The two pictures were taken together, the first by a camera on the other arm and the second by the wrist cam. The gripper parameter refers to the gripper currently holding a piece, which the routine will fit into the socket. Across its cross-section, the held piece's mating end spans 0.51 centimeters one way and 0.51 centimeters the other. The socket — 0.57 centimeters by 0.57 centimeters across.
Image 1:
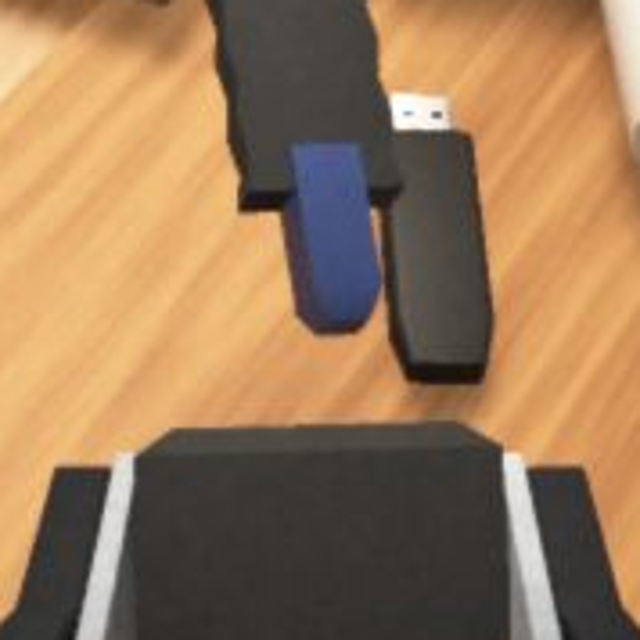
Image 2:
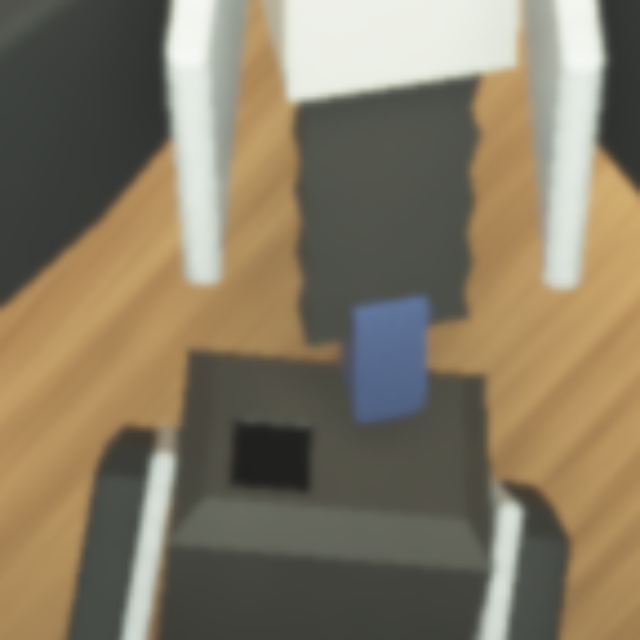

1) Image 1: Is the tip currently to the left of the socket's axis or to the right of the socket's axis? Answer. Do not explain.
right

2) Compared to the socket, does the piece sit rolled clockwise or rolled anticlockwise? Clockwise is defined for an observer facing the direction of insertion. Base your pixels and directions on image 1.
anticlockwise

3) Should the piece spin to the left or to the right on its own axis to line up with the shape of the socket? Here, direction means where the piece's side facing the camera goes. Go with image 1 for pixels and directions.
left

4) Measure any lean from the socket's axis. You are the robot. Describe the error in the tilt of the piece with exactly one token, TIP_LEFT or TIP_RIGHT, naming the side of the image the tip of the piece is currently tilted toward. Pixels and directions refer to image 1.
TIP_RIGHT

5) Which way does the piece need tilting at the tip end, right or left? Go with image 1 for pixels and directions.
Left

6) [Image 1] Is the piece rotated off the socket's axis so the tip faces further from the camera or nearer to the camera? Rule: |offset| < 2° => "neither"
neither
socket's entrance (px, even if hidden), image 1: [242, 442]
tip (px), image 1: [343, 328]
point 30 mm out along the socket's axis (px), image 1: [229, 44]
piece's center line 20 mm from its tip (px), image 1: [299, 68]
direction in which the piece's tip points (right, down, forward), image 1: [0.15, 0.97, -0.17]
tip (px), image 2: [382, 402]
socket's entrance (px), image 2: [271, 454]
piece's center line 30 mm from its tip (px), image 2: [385, 99]
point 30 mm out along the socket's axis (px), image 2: [312, 175]
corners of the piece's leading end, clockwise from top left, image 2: [357, 389], [397, 381], [407, 415], [366, 423]
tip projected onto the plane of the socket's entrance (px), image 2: [369, 468]
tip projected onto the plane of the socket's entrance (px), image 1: [348, 437]
